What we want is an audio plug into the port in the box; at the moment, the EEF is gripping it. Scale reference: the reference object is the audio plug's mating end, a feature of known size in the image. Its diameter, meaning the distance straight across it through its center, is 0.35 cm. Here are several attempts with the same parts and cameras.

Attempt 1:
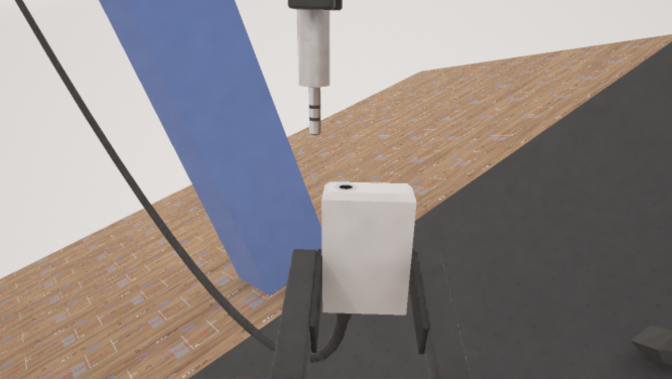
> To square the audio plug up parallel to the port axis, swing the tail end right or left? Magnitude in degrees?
0°

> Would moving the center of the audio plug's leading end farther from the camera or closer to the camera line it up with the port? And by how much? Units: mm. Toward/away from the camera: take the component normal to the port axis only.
4 mm closer
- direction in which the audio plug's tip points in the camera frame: [-0.02, 0.88, 0.47]
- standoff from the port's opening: 15 mm

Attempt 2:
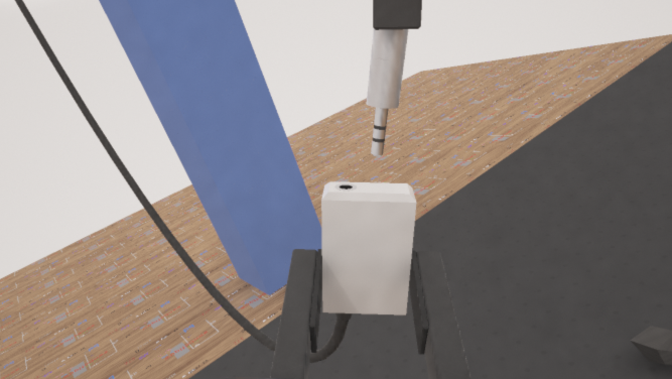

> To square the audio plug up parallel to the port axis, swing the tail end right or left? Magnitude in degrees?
4° left

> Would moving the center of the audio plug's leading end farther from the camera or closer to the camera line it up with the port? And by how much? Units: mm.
4 mm farther
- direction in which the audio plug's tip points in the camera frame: [-0.08, 0.88, 0.48]
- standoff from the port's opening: 11 mm

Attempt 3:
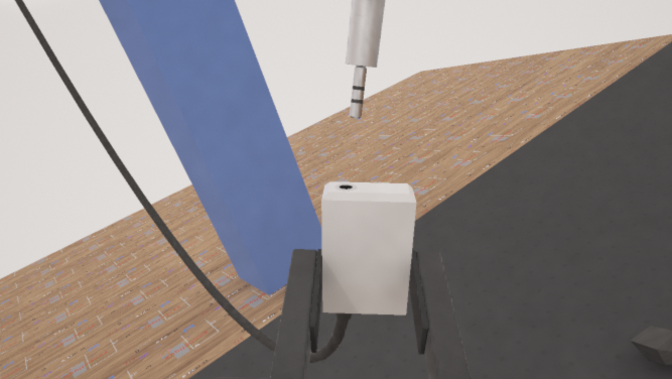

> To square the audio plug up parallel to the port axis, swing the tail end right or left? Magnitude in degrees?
5° left

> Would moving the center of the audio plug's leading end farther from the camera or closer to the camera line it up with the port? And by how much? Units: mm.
0 mm
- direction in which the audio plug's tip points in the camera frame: [-0.11, 0.92, 0.38]
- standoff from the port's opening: 21 mm

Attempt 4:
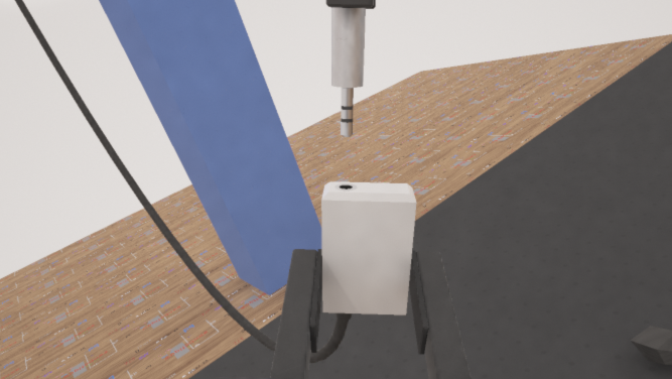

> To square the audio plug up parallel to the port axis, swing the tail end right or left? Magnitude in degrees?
0°

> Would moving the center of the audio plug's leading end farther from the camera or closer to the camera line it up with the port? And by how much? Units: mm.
0 mm
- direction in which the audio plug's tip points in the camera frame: [-0.02, 0.88, 0.47]
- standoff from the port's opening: 16 mm

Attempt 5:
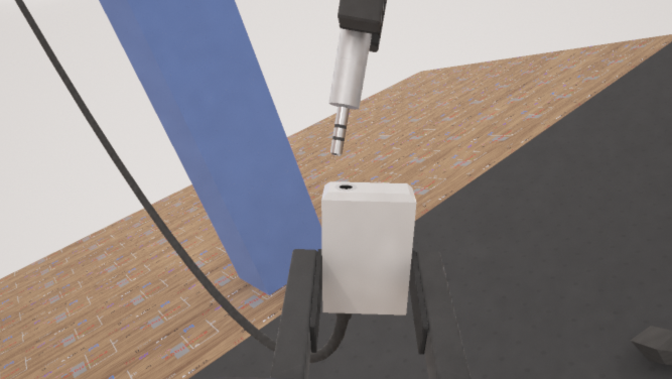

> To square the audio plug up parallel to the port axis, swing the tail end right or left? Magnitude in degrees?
9° left

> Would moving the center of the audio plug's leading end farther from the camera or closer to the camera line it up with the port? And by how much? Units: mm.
3 mm farther
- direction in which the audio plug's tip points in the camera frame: [-0.17, 0.97, 0.18]
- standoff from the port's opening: 11 mm

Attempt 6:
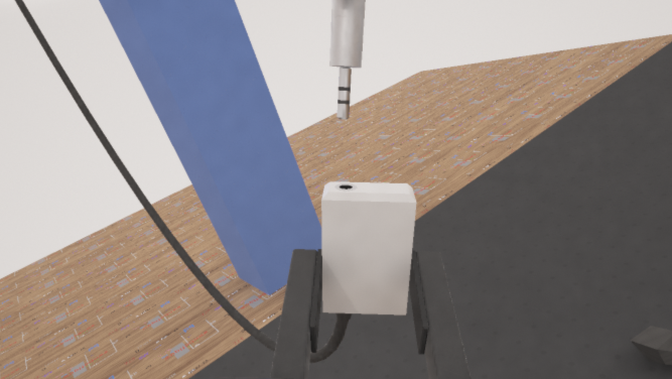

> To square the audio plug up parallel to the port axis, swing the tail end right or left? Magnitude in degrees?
2° left

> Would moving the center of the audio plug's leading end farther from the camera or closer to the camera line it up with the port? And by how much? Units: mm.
0 mm
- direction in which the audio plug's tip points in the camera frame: [-0.06, 0.94, 0.34]
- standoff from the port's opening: 20 mm
